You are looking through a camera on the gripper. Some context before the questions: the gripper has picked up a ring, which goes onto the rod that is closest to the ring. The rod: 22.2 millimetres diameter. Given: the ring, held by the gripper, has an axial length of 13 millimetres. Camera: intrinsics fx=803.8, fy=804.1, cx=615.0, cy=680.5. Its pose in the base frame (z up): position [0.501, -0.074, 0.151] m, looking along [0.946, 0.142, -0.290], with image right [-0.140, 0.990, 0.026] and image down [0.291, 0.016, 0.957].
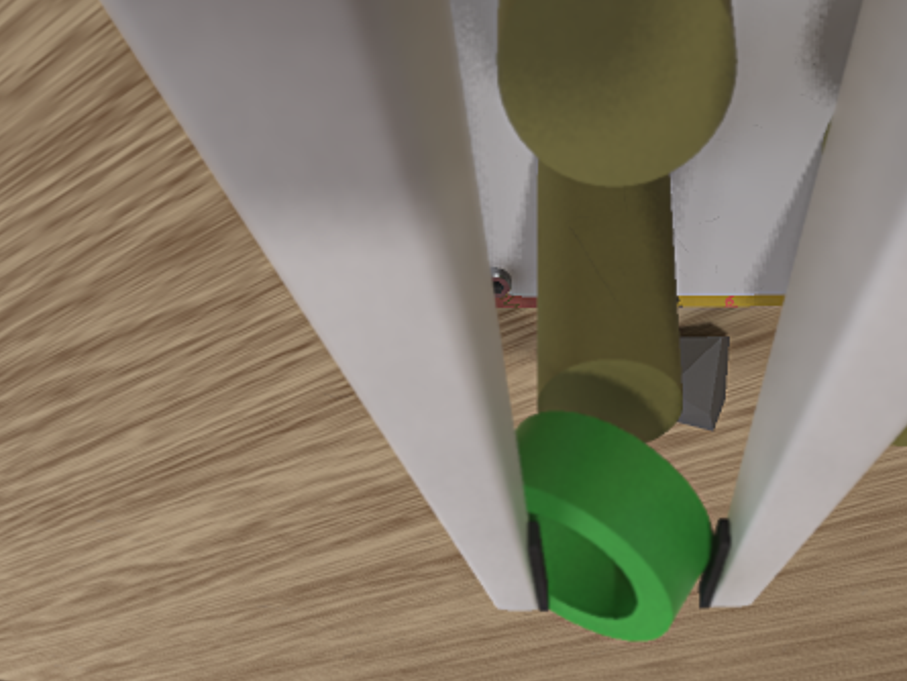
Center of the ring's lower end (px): (611, 500)
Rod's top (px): (610, 408)
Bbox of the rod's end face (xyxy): [537, 359, 683, 449]
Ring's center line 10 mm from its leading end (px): (576, 552)
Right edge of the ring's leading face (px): (714, 546)
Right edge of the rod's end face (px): (683, 406)
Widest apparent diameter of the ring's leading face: 233 px
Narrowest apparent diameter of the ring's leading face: 119 px
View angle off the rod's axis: 54 deg
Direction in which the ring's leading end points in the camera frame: [0.48, -0.81, 0.34]
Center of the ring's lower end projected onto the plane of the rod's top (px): (608, 405)
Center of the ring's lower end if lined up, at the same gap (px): (612, 503)

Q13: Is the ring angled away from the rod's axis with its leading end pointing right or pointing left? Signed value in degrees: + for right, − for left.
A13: 30

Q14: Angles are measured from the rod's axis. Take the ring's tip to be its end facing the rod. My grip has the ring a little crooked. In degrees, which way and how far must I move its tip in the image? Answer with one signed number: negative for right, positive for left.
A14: 30°

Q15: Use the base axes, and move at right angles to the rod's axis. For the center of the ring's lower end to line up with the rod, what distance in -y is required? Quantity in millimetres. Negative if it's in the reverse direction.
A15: 0

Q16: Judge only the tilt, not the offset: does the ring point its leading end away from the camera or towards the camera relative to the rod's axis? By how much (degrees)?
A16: Away, 6 deg

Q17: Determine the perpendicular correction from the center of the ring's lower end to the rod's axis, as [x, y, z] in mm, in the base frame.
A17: [0.8, 0.3, 0.0]

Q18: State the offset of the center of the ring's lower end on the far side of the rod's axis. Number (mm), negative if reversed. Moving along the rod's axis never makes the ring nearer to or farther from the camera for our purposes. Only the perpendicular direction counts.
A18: -1

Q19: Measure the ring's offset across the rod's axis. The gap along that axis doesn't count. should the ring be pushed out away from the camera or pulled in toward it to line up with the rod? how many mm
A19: pushed out away from the camera, 1 mm

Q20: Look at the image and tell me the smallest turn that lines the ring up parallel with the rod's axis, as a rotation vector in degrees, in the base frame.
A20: [-31, 1, 0]
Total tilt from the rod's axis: 31 deg
